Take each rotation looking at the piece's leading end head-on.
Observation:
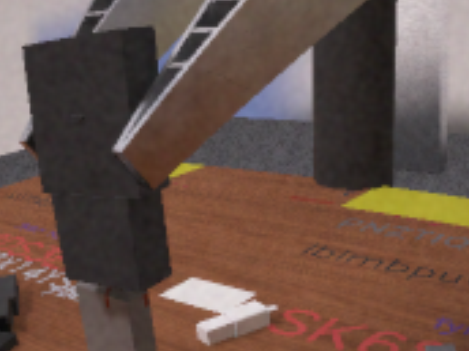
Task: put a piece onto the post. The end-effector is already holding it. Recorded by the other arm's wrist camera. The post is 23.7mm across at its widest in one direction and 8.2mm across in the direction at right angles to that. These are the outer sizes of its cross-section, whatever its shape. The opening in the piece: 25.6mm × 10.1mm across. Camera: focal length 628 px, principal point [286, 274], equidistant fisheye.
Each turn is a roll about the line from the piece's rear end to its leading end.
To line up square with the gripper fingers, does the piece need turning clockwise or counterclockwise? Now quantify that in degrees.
counterclockwise, 8°
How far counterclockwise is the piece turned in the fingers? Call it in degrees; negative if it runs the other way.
-8
